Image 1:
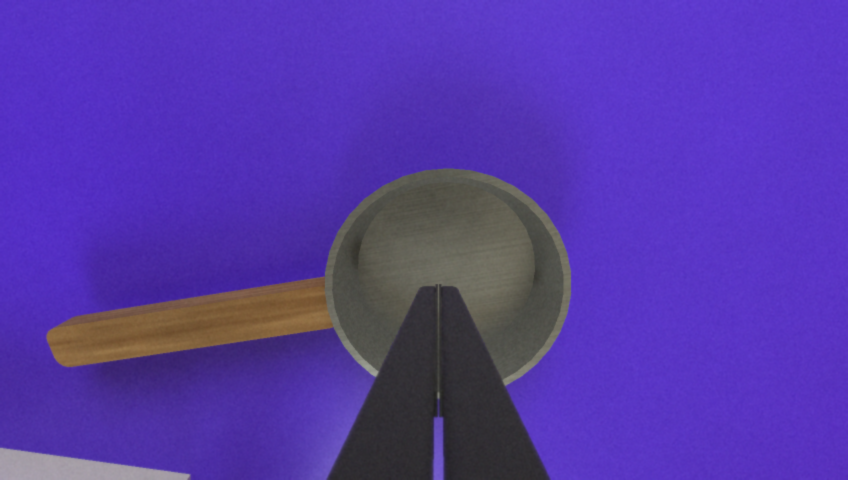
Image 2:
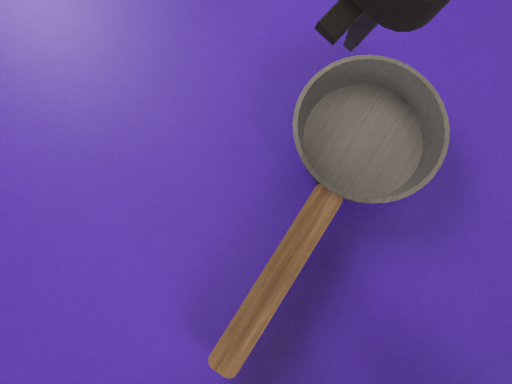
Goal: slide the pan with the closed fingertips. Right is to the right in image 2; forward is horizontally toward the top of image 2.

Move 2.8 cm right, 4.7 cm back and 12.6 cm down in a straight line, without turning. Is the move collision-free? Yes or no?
No
